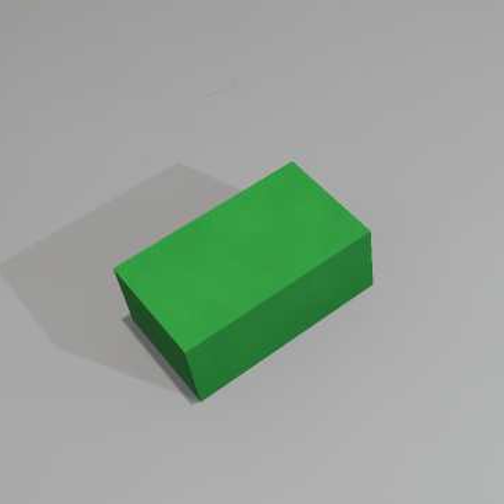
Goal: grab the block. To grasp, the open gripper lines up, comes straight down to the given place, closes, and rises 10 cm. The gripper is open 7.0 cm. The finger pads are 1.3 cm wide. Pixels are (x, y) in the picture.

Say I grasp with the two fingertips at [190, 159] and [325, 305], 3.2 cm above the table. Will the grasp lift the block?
No
